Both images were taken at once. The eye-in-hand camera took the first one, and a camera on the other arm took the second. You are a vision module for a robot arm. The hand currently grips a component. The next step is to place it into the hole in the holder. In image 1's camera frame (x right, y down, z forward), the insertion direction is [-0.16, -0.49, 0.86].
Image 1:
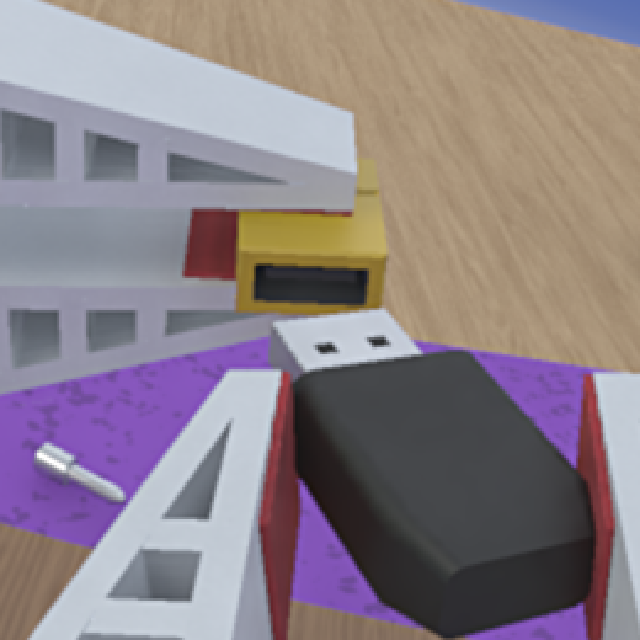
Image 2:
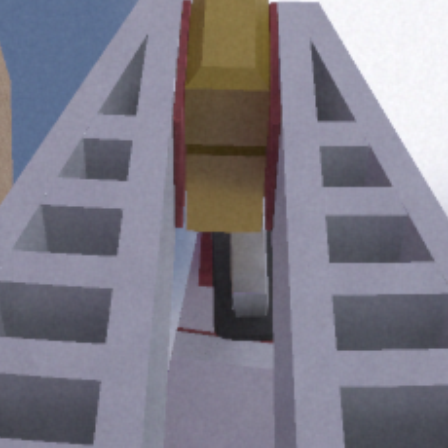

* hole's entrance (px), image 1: [310, 285]
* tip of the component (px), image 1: [326, 334]
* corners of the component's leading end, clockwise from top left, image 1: [270, 321], [385, 307], [380, 346], [266, 361]
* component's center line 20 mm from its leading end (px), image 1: [417, 453]
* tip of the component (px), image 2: [248, 248]
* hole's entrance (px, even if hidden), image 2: [225, 182]
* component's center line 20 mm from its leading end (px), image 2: [249, 290]
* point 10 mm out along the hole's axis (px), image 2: [223, 235]
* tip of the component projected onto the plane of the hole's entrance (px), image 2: [252, 176]
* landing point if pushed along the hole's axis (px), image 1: [321, 260]
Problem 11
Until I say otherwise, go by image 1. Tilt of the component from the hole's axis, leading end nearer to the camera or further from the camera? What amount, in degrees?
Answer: 0°
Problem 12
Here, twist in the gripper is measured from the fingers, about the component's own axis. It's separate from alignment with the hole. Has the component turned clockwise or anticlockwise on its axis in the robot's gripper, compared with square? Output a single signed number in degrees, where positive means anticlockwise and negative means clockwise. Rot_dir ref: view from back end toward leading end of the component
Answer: -9
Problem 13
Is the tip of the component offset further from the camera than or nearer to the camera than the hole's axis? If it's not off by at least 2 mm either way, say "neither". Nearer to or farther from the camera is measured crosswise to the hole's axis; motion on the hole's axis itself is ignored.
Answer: nearer
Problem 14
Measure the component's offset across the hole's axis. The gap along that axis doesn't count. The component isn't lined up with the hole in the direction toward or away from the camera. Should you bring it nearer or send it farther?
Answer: Farther
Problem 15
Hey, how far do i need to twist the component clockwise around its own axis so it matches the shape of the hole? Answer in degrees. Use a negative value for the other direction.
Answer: -2
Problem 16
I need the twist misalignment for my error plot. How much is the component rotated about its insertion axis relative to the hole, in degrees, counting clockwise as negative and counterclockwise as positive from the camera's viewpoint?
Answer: -2°
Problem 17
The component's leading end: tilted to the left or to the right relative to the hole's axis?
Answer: left
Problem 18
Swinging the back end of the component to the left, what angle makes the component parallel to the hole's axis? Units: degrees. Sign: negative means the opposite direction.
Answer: 20
